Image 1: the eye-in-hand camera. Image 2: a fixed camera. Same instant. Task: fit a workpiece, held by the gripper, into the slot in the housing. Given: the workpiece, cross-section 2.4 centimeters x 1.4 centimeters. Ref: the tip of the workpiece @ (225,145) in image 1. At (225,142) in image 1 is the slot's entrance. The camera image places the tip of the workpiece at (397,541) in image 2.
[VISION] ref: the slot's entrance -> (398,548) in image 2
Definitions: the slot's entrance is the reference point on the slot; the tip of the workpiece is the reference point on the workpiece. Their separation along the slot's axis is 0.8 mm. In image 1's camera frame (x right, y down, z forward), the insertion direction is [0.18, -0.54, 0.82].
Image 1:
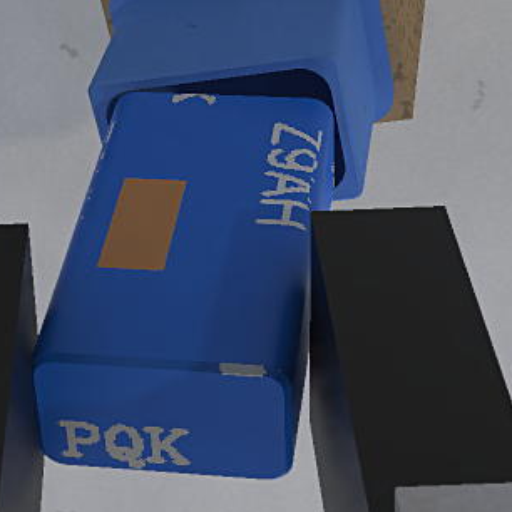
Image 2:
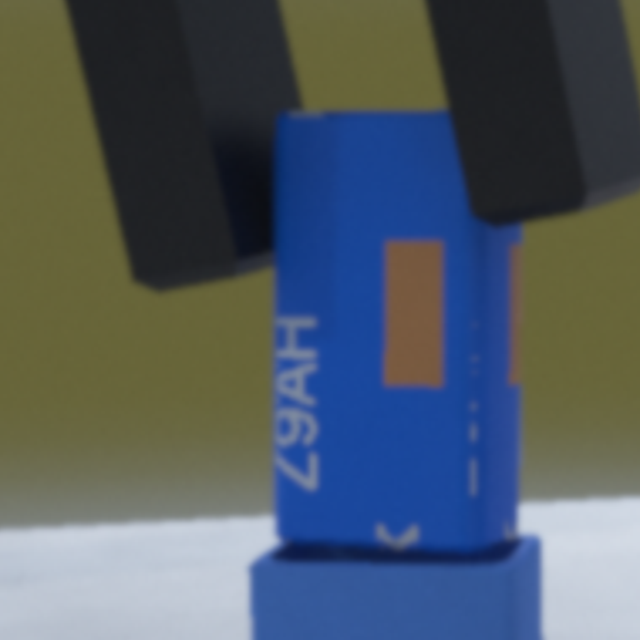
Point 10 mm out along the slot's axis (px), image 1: (212,186)
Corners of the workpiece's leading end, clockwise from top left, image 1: (121,93), (328,100), (328,197), (129,188)
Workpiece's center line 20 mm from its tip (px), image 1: (199,254)
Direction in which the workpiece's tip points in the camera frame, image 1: [0.17, -0.61, 0.77]
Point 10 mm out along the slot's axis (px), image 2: (396,456)
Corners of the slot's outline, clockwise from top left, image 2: (262,561), (301,532), (528,535), (503,565)
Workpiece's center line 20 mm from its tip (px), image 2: (398,353)
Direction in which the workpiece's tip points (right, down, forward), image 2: [-0.02, 1.00, 0.08]
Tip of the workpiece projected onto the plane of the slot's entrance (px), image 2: (397,548)
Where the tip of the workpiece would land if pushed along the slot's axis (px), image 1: (226,142)

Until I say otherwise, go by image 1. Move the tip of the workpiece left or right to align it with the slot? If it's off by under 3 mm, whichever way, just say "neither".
neither

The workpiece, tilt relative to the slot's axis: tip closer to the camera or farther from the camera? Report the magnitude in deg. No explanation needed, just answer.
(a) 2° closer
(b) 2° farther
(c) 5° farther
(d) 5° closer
d

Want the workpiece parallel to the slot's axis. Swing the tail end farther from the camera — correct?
No

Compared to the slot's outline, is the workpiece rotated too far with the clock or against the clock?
with

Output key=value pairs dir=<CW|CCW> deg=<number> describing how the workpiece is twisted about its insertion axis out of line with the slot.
dir=CW deg=10

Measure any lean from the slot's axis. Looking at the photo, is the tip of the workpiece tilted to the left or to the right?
To the left.

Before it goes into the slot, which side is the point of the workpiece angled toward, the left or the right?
It's angled toward the left.
